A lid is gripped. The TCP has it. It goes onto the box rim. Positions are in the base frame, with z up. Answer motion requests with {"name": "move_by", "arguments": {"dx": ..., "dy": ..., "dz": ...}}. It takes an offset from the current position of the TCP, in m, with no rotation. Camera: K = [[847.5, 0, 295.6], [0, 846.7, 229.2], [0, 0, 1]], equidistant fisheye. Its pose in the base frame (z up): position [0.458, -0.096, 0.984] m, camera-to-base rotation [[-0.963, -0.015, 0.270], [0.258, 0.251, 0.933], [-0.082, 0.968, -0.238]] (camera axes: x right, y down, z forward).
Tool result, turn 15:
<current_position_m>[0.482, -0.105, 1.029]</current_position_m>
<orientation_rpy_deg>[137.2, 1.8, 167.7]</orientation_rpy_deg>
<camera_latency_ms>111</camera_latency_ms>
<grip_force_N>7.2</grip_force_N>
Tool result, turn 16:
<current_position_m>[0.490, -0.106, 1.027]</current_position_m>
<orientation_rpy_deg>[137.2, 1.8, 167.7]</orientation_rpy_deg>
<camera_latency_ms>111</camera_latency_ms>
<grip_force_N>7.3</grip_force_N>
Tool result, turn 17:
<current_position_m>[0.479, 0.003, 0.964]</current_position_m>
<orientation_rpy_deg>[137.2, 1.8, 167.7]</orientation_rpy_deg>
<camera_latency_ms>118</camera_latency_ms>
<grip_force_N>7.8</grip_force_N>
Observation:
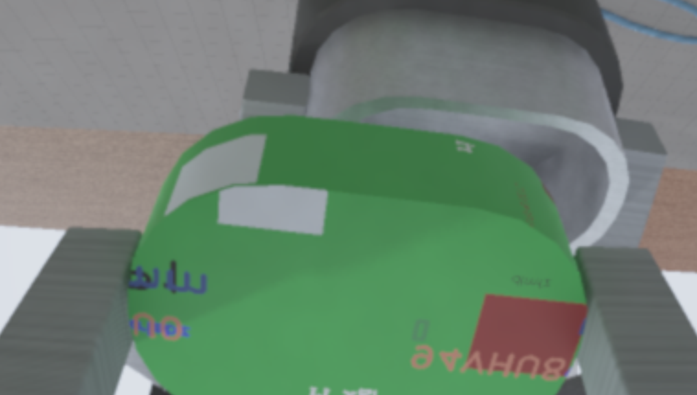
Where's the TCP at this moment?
[0.479, 0.003, 0.964]
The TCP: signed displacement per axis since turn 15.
[-0.003, 0.108, -0.065]
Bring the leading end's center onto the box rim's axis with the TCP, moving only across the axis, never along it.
{"name": "move_by", "arguments": {"dx": -0.015, "dy": 0.006, "dz": 0.001}}
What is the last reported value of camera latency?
118 ms
